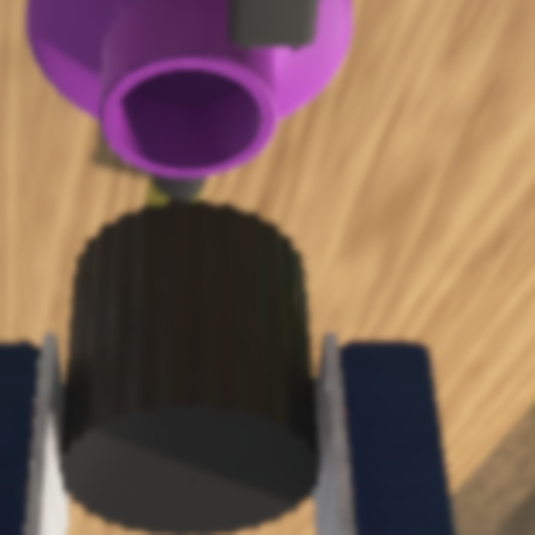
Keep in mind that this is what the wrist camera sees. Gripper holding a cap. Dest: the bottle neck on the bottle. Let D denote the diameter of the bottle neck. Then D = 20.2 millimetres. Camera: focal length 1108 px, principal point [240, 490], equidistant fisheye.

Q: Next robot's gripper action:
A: Swing the cap's back end 4° away from the camera, pivoting on its leading end. Move the cap 6.0 mm towards the camera. Then guide it straight on.
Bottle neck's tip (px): [188, 121]
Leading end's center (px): [189, 280]
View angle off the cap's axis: 50°
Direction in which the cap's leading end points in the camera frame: [-0.03, -0.87, 0.49]
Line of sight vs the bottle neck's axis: 46°
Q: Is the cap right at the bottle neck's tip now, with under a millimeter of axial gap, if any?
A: No
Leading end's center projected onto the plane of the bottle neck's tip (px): [189, 156]
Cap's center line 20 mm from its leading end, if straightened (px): [190, 444]
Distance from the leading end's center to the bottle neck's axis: 6.0 mm
